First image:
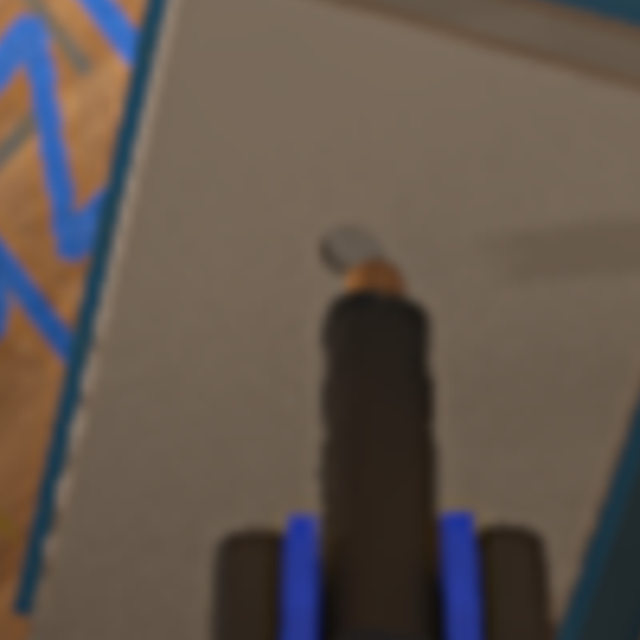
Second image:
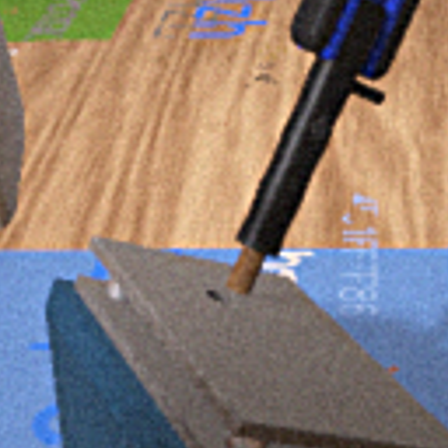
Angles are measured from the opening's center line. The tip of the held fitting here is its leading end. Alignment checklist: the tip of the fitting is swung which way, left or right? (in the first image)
left
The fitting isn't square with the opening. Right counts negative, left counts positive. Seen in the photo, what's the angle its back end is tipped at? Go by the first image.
-7°
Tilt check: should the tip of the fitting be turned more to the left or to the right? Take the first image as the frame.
right
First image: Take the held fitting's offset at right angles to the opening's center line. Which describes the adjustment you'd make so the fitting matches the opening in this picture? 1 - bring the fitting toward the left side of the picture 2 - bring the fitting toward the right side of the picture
1
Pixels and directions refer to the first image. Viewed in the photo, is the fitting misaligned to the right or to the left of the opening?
Right
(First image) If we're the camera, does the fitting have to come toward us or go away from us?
toward us
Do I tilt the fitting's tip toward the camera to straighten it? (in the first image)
Yes.
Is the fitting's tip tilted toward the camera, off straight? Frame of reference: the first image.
No.
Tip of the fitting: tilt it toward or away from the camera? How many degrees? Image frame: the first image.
Toward, 7°
